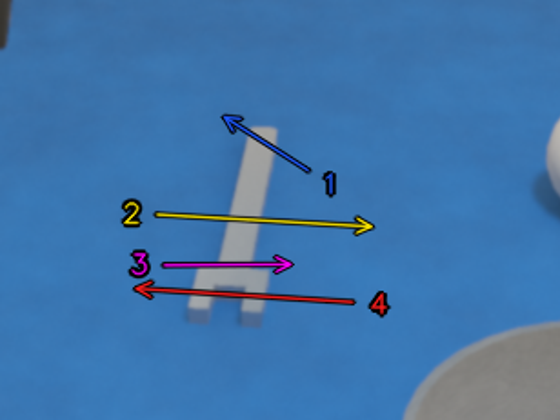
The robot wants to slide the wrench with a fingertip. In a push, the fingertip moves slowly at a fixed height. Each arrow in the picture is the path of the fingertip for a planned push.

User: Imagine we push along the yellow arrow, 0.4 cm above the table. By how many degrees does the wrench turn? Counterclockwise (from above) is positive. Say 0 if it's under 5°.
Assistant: -38
